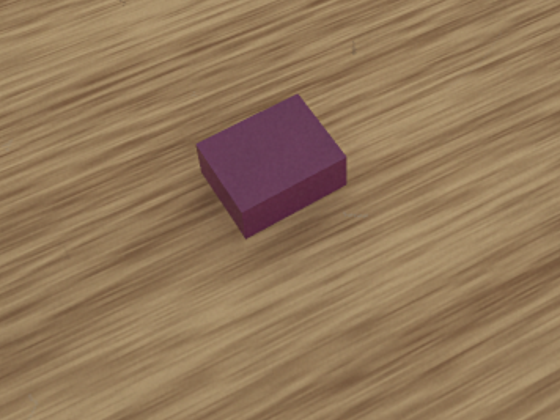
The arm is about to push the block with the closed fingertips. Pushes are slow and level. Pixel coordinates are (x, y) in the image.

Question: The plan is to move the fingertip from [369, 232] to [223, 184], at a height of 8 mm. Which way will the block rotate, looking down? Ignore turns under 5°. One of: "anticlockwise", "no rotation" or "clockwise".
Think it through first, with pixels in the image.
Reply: In the image, it goes mostly left.
The center of mass is at [272, 164].
The push's line passes below the center of mass.
Pushing left, below the center of mass, turns it clockwise.
Answer: clockwise
